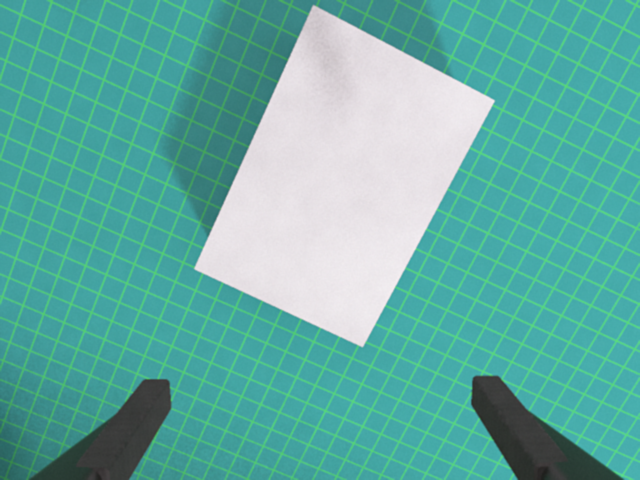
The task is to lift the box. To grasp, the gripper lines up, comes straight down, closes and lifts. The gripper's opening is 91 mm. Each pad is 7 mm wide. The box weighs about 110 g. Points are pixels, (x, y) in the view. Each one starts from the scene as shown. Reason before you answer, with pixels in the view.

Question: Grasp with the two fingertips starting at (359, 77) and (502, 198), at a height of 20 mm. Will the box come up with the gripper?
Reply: Way in: a finger hits the box at (343, 65).
Answer: No.

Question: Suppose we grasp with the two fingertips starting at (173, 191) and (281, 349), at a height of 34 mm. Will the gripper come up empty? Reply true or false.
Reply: Way in: clear.
The fingers overlap it by 8 mm from their tips.
They meet a corner or a slope.
That's too steep for friction to hold.
Answer: true
